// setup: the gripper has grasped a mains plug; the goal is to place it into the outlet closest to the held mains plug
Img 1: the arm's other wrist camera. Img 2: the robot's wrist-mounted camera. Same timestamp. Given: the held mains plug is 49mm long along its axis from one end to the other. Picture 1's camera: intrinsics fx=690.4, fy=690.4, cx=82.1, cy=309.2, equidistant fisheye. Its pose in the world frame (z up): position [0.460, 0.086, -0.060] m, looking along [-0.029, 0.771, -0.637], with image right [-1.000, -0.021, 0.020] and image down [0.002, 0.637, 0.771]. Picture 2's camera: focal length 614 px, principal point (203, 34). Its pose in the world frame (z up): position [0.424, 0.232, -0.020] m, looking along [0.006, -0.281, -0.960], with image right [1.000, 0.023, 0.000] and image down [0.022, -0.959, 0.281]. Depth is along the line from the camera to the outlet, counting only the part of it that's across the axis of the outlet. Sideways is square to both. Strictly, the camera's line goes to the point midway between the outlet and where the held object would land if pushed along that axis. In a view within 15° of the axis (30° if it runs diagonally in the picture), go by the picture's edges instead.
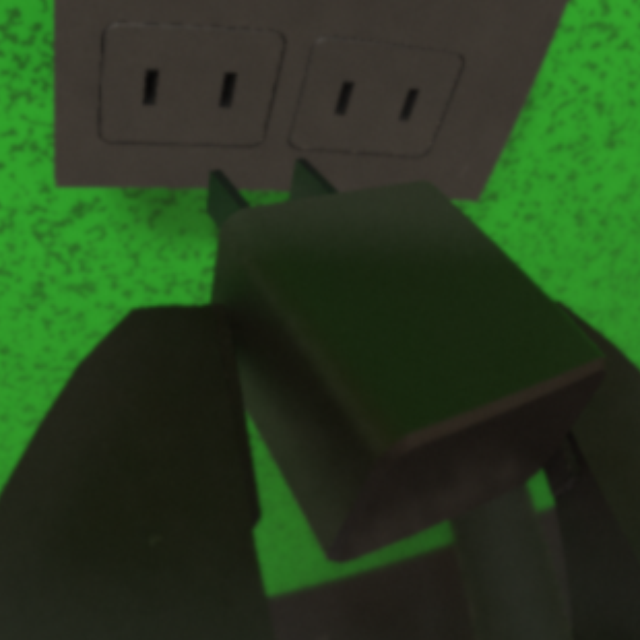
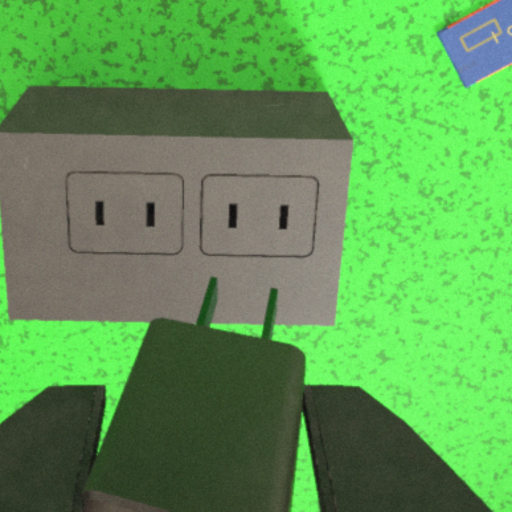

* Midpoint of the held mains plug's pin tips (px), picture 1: (254, 182)
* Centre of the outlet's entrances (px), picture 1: (189, 88)
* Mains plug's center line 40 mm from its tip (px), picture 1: (431, 401)
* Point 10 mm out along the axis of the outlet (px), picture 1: (198, 123)
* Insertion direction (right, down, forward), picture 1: [-0.02, -0.77, 0.64]
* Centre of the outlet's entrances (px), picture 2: (258, 216)
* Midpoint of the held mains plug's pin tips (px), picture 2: (244, 292)
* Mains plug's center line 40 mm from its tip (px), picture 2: (194, 495)
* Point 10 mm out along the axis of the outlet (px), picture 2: (262, 240)
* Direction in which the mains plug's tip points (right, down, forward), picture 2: [0.25, -0.41, 0.88]
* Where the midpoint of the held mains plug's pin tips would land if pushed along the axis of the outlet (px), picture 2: (237, 222)
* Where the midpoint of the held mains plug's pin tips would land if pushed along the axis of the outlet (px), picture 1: (222, 81)
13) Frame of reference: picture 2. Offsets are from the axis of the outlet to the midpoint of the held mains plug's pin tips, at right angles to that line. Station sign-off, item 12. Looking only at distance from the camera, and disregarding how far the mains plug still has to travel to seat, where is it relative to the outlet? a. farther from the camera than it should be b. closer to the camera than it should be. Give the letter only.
a
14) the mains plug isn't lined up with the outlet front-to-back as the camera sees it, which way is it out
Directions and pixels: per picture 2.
back, away from the camera
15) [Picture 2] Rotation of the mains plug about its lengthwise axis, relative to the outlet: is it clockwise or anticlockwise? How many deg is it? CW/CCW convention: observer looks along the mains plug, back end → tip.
Anticlockwise, 1°
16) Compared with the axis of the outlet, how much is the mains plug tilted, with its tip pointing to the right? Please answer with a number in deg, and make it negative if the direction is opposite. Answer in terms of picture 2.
+15
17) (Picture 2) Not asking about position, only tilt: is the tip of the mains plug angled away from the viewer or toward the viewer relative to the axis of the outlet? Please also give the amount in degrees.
Toward, 7°
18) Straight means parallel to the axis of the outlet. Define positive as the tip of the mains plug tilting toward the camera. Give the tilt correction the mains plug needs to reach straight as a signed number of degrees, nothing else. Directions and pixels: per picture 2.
-7
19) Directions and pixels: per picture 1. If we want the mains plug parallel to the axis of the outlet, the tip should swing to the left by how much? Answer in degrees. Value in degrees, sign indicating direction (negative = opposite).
-16
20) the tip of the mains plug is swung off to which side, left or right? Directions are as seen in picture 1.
left
